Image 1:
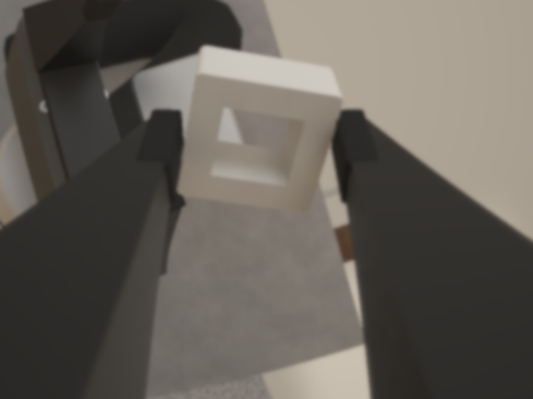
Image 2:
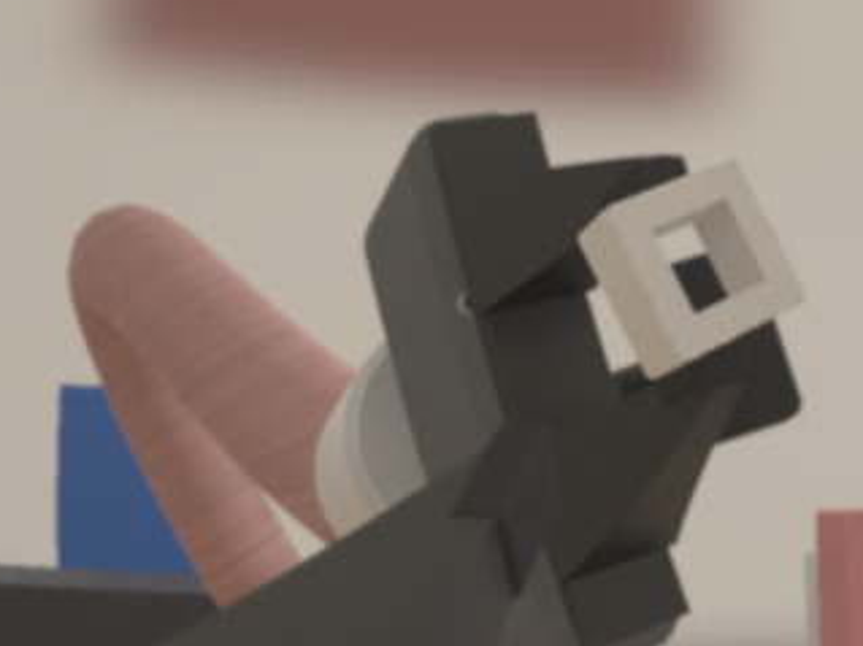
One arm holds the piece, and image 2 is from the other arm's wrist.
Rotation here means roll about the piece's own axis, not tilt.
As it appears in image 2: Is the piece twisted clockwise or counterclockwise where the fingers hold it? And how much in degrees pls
11° counterclockwise

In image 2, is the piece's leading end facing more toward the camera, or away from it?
Toward

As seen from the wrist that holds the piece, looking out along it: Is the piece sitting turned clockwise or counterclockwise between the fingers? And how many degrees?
11° clockwise
